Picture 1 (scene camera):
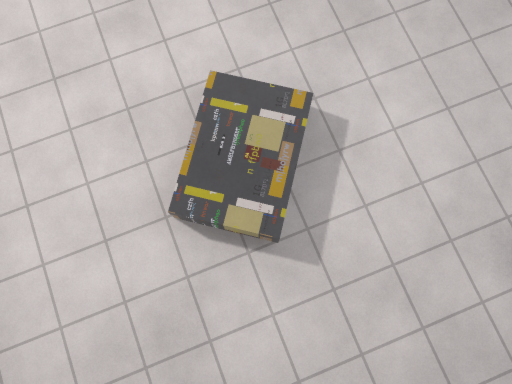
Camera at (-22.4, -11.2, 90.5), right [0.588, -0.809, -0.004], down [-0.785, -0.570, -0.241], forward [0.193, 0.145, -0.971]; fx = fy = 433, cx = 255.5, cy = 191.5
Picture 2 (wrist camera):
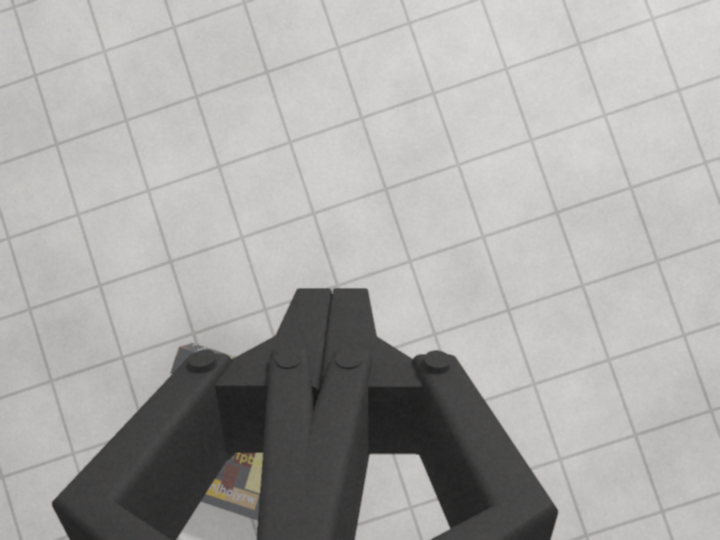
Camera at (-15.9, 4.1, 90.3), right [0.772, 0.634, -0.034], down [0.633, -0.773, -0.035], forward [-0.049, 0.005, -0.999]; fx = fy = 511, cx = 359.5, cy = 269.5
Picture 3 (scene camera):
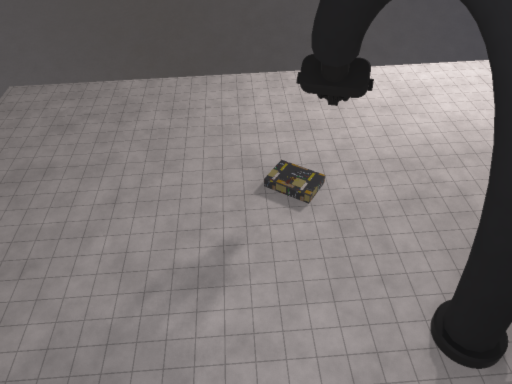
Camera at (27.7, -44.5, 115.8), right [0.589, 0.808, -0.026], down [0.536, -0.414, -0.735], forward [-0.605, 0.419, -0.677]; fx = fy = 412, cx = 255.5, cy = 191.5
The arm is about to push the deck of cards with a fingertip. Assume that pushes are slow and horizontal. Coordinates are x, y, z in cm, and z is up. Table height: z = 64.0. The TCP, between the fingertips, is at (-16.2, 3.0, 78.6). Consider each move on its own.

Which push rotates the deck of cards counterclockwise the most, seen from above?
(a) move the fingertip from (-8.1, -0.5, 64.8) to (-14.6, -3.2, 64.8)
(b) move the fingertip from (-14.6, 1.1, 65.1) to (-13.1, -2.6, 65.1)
(a)

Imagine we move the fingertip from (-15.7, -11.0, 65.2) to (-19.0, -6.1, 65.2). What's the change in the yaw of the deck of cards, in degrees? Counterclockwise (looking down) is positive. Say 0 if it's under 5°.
-40

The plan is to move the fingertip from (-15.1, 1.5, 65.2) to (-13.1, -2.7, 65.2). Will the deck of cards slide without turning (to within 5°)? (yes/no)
no
